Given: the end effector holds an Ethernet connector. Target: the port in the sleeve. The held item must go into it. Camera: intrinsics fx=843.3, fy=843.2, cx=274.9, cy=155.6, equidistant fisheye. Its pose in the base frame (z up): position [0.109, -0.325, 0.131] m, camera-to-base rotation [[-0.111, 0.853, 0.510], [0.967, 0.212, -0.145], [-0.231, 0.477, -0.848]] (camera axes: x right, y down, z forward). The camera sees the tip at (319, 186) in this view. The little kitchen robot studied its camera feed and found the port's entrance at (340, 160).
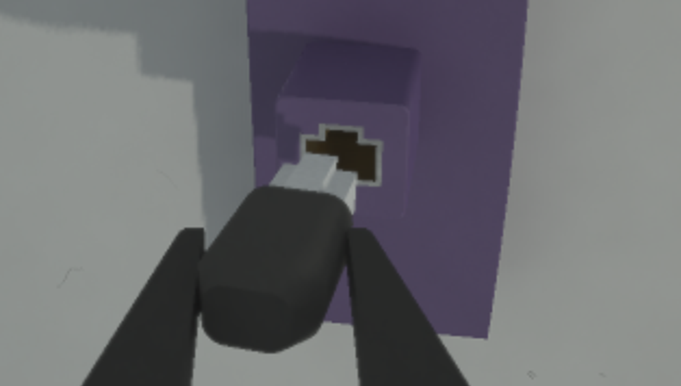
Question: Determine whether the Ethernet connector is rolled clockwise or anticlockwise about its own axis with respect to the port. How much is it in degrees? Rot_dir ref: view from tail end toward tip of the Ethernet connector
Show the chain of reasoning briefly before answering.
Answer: Across its tip, its midline runs from (283, 182) to (355, 191)
Matched to the port, that would run from (283, 183) to (356, 190)
So it's rolled about 2° clockwise
Final answer: Clockwise, 2°

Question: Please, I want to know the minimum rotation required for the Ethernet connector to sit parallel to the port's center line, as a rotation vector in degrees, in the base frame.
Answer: [-2, 9, 0]

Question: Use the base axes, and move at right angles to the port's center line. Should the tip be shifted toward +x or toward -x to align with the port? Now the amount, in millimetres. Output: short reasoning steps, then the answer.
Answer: Move to the right ≈ 1.8 mm, along [0.15, 0.99, 0.00]
Move further from the camera ≈ 1.3 mm, along [0.99, -0.15, 0.00]
x: 1.8 × 0.15 + 1.3 × 0.99 = 1.6 mm
Final answer: +x, 1.6 mm

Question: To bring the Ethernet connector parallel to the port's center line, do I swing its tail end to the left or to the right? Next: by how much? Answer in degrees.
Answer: Right, 3°

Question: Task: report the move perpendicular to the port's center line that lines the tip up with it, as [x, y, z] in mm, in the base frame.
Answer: [1.6, 1.6, 0.0]

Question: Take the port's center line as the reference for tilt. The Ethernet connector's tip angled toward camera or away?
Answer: away

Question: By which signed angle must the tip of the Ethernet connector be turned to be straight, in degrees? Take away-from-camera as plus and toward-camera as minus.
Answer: -8°

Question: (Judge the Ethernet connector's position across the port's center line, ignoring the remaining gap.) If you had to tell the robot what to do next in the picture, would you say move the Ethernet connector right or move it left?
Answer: I'd say move it right.

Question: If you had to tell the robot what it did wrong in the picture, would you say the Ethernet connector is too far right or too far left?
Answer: I'd say it's too far left.

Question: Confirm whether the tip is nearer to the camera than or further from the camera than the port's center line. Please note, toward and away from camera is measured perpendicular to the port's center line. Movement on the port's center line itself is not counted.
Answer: Nearer

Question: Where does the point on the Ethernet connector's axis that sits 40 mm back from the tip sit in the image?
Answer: (248, 315)

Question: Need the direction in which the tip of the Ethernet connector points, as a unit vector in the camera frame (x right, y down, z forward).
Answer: [0.25, -0.34, 0.91]

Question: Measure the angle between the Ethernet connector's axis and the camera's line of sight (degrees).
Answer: 25°

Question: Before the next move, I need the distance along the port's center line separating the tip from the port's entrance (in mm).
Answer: 12.1 mm

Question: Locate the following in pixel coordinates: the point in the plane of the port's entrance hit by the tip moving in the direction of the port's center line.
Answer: (332, 150)

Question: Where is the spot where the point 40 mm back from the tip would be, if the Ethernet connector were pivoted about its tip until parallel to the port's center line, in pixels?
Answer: (255, 358)
